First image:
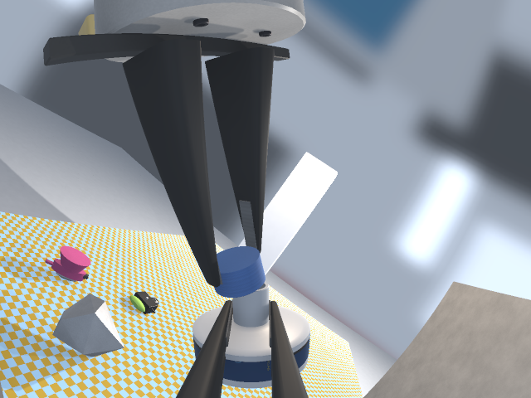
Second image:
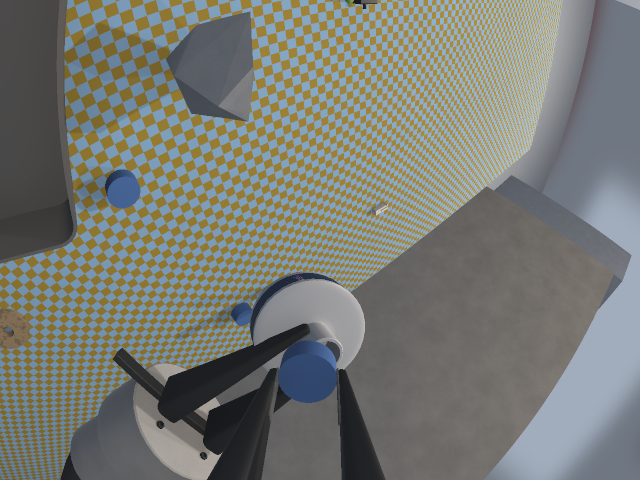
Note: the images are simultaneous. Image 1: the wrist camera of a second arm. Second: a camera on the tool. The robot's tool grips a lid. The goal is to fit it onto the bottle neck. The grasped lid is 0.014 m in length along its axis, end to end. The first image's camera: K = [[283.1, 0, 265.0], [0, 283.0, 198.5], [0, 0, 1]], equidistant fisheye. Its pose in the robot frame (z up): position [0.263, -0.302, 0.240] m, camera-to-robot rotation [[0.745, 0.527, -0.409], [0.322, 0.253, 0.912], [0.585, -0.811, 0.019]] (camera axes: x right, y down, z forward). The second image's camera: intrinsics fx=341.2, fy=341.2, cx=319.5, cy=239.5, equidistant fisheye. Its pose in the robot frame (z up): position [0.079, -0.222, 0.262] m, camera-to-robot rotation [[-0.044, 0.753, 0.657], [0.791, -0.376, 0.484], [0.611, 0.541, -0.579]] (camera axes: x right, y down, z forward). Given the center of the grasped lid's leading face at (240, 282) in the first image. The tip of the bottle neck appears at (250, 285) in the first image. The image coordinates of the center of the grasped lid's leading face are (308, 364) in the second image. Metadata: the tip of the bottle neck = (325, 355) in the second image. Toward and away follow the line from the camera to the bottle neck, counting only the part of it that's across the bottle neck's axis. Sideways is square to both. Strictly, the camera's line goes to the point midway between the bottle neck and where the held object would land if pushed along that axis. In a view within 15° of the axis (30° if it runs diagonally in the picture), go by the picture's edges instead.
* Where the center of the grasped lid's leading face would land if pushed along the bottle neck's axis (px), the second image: (306, 360)
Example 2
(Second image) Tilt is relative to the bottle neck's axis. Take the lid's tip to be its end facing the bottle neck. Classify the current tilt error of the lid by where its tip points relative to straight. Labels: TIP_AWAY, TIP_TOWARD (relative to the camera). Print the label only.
TIP_AWAY
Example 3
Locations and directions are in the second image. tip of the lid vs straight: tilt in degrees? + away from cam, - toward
+9°
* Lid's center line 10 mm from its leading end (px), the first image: (234, 265)
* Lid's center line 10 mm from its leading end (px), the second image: (307, 375)
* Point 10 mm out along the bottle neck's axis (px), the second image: (331, 365)
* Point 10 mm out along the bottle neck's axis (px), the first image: (250, 266)
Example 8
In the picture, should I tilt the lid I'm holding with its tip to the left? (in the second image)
Yes
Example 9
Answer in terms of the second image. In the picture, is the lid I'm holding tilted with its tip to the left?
No
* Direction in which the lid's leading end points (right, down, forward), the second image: [0.02, -0.15, 0.99]
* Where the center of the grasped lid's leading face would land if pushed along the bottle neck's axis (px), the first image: (240, 290)
